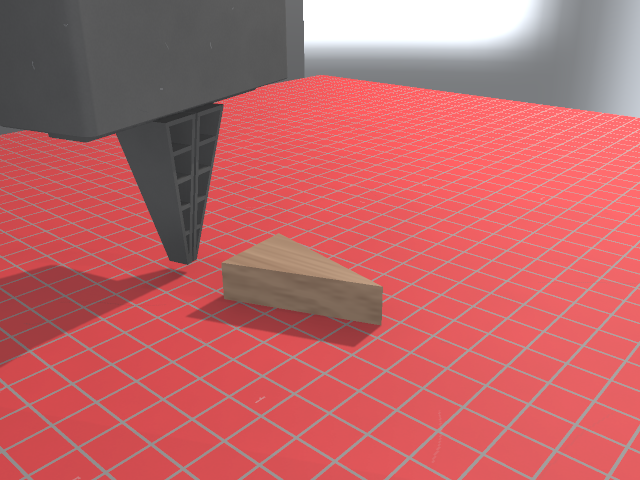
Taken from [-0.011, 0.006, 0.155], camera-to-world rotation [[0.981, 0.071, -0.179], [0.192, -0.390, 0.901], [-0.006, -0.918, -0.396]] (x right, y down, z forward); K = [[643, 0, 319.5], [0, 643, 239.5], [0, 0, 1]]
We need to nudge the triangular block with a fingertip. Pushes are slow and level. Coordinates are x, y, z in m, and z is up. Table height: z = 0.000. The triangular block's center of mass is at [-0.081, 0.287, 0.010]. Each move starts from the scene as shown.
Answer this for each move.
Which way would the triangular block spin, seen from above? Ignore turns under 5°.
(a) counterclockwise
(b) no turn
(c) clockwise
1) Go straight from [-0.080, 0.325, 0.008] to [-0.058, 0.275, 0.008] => c
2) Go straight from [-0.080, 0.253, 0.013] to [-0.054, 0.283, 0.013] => a
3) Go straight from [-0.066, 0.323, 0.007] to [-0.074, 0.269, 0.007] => c
